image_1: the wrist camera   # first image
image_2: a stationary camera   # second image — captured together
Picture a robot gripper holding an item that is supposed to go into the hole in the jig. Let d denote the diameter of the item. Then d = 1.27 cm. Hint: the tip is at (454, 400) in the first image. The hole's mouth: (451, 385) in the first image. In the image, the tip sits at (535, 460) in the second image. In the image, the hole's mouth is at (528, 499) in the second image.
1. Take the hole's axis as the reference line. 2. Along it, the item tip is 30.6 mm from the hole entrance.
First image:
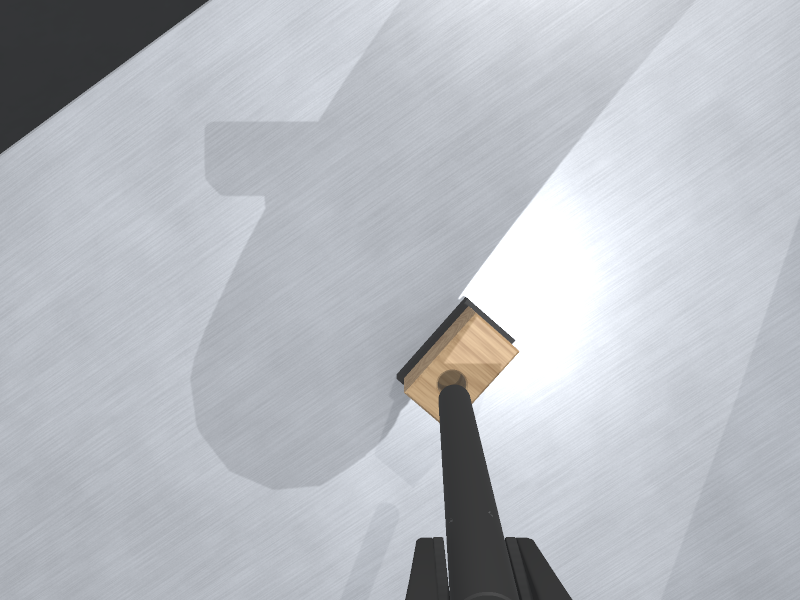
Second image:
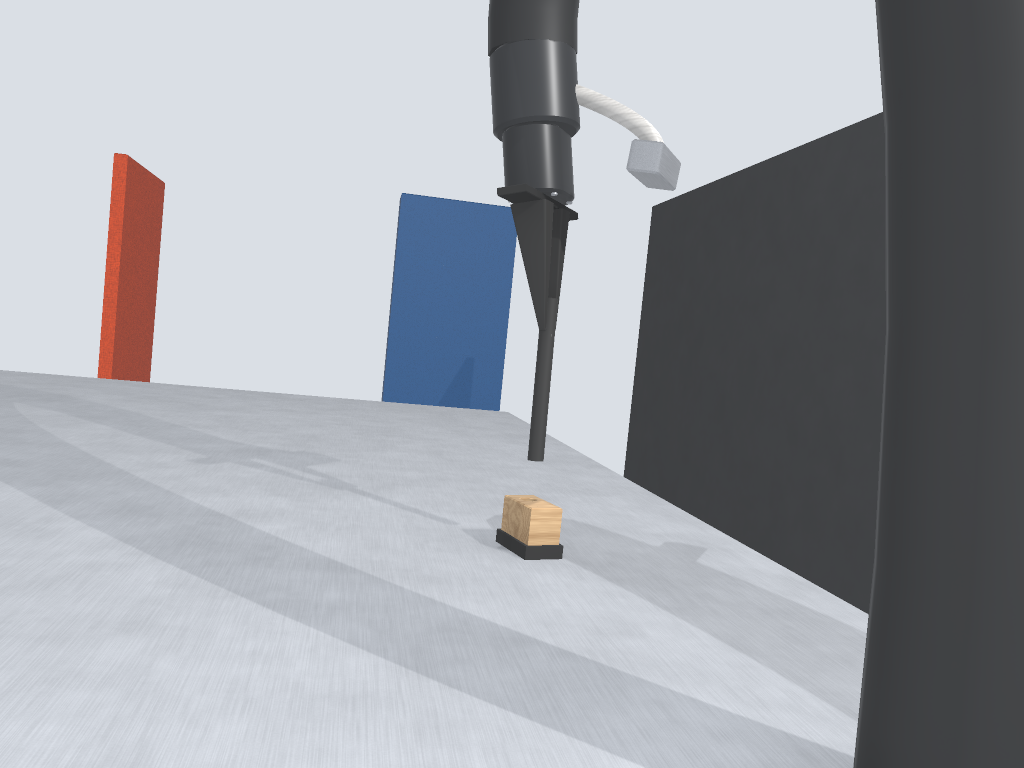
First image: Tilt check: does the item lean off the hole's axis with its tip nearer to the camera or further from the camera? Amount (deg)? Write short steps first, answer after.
If it were straight, the item would be seen about 17° from end-on
It's seen about 18° from end-on
Its tail end leans 18 - 17 = 1° further from the camera, so its tip points nearer to the camera
Final answer: nearer, 1 degree

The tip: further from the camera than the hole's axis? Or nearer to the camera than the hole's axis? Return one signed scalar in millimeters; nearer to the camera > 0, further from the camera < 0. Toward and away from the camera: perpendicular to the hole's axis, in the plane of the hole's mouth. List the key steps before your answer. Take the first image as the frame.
The first image: tip at (454, 400), hole at (451, 385)
The second image: tip at (535, 460), hole at (528, 499)
Let g be the gap along the axis, d the offset away from the first image's camera, and s the offset to the right in the first image
s ≈ -1.1 mm
In the first image it looks 5.7 mm out along the axis: 0.26 g + 0.96 d + 0.01 s = 5.7
In the second image it looks 30.3 mm out along the axis: 0.98 g + 0.01 d - 0.19 s = 30.3
Solving: g = 30.7 mm, d = -2.4 mm
Final answer: 2.4

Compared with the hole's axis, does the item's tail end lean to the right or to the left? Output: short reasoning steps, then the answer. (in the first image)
Tip at (454, 400)
50 mm back along its center line: (461, 450)
If it were straight, that would be at (469, 445)
The difference has a component of 9.1 px to the left
At about 3.26 px/mm, that's 9.1 / 3.26 = 2.8 mm
Its tail end leans asin(2.8 / 50) = 3° that way, so its tip points to the right
Final answer: left
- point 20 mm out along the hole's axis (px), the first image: (456, 397)
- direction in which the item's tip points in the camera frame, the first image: [0.05, -0.13, 0.99]
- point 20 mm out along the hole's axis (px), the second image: (530, 473)
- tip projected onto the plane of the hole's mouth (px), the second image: (531, 499)
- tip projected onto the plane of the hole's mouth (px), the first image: (447, 381)
